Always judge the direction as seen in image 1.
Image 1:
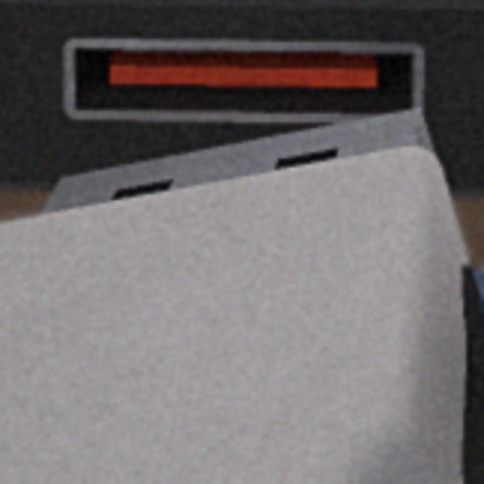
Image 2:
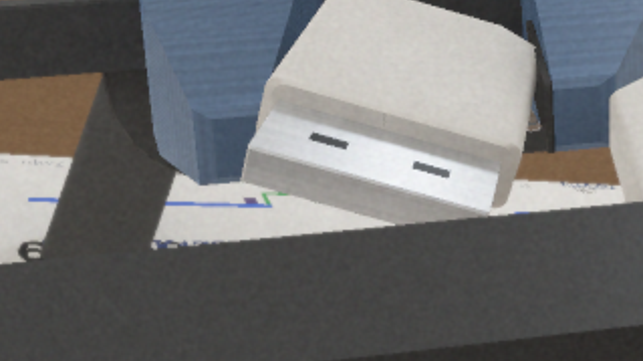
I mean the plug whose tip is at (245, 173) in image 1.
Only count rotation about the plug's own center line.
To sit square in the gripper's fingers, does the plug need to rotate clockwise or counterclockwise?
clockwise
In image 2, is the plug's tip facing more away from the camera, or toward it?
toward
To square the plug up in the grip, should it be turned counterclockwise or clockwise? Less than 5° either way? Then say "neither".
clockwise
